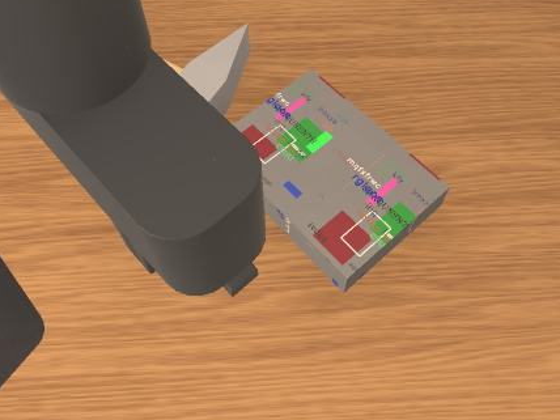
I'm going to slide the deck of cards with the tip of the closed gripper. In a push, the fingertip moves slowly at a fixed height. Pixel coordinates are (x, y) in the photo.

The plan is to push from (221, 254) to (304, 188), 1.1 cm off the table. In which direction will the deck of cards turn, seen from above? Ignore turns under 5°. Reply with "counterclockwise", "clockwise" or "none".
none
